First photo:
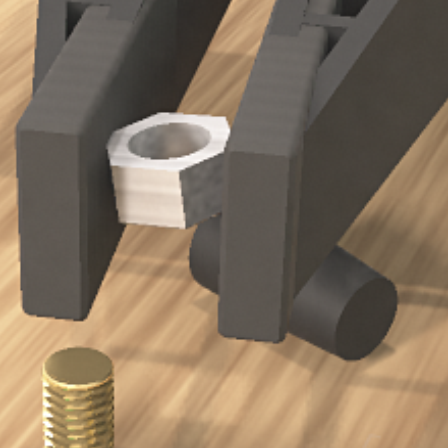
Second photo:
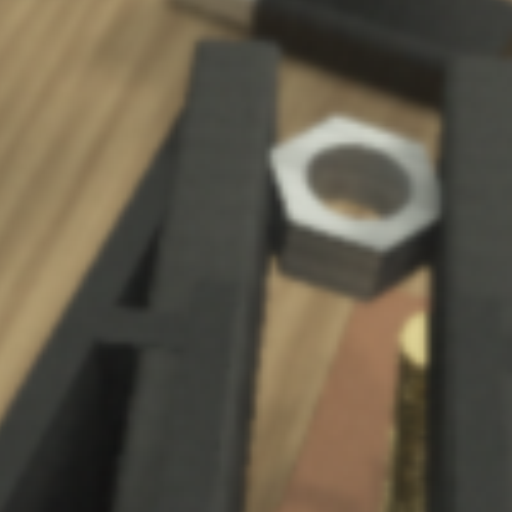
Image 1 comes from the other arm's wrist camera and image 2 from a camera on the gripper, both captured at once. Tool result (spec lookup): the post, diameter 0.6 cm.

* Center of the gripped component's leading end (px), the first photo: (176, 199)
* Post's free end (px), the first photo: (78, 365)
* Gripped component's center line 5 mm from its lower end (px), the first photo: (169, 141)
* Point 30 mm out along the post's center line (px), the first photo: (72, 18)
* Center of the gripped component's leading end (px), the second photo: (343, 240)
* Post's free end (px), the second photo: (442, 339)
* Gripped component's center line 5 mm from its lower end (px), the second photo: (358, 182)
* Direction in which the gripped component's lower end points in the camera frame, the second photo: [-0.20, 0.82, 0.54]
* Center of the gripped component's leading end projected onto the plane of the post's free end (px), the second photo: (334, 383)
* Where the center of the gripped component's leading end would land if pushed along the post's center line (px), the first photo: (173, 345)
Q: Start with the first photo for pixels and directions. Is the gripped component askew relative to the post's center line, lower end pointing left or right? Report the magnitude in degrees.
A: 8 degrees right
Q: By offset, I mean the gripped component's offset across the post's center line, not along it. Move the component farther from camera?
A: No
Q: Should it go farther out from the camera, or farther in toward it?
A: Farther in toward the camera, 3.0 mm.
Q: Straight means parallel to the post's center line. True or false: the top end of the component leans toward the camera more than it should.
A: False
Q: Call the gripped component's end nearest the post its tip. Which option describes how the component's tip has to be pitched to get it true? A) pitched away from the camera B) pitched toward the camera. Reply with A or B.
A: A
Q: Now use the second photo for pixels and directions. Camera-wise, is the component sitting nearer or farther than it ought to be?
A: nearer
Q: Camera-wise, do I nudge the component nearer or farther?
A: farther
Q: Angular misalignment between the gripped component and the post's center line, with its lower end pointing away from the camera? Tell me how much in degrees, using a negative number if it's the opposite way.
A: 0
